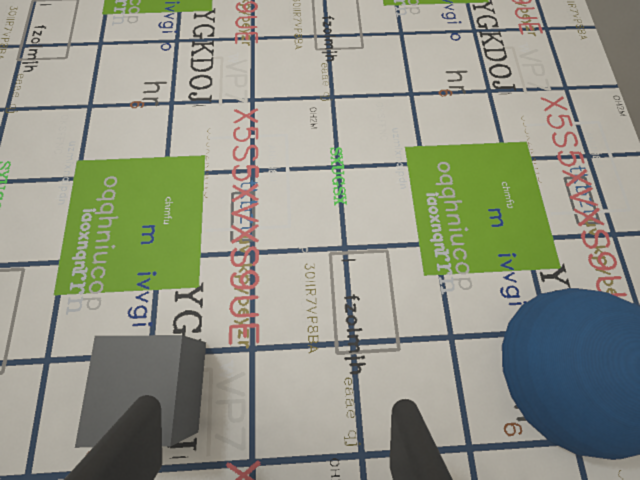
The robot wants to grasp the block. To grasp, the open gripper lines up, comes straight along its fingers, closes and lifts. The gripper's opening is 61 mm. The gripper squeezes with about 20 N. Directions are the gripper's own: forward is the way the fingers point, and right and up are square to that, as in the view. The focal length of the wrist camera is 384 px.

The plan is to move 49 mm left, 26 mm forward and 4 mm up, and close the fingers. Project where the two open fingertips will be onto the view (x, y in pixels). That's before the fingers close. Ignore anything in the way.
[44, 373] and [228, 376]

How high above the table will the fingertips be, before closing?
31 mm

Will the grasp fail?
No
